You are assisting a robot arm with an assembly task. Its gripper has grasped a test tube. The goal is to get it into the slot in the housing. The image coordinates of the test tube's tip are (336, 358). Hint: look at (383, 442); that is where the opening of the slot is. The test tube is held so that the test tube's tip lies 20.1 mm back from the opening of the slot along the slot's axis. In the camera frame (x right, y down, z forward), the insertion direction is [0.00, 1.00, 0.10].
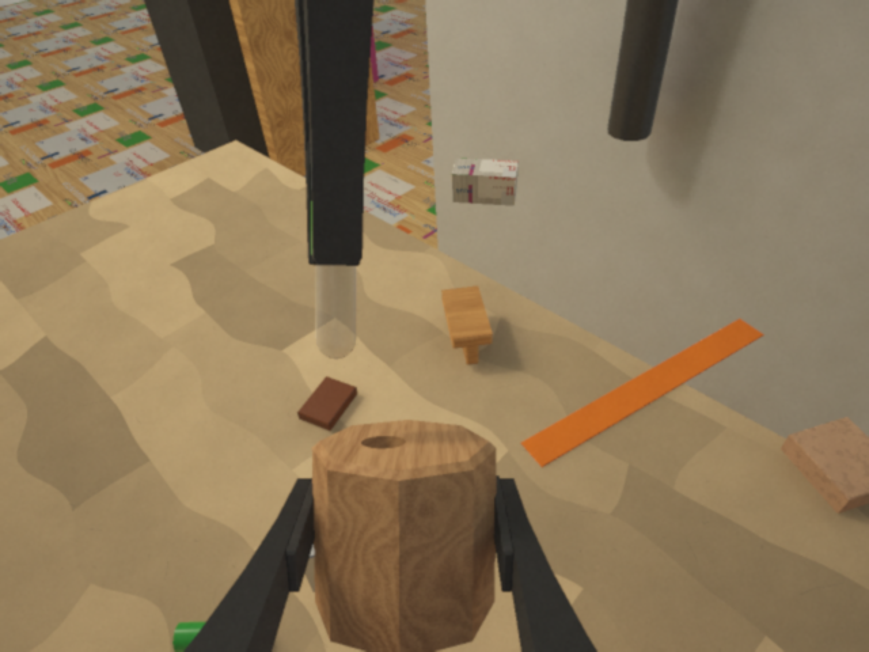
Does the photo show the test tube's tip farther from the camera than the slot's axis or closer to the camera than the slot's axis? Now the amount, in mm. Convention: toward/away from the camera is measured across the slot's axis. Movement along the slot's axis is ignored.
4 mm farther
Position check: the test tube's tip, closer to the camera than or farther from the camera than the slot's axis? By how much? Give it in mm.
4 mm farther
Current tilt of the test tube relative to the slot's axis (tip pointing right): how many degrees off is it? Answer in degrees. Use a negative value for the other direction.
-1
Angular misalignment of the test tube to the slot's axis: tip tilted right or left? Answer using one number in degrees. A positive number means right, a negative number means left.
-1
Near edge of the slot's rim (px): (384, 448)
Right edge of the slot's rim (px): (405, 441)
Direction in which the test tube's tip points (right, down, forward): [-0.01, 0.99, 0.10]
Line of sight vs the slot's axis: 73 degrees
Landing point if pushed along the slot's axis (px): (337, 438)
